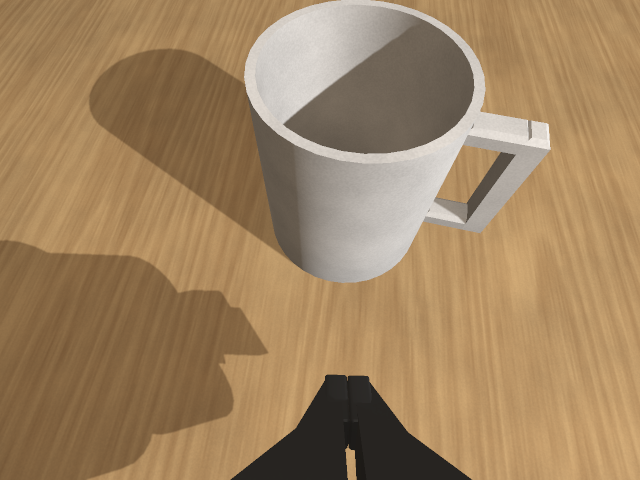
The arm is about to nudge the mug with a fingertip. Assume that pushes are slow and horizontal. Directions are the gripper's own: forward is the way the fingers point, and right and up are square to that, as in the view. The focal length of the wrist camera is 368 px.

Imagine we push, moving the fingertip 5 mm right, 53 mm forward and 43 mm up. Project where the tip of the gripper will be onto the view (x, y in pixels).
(359, 210)

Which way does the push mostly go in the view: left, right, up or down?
up

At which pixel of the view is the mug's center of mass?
(363, 173)

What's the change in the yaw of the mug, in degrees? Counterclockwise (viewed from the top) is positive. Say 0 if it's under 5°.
0

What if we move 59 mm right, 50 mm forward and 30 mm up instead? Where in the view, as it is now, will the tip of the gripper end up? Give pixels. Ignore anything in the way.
(486, 249)

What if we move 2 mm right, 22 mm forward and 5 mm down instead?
(347, 355)
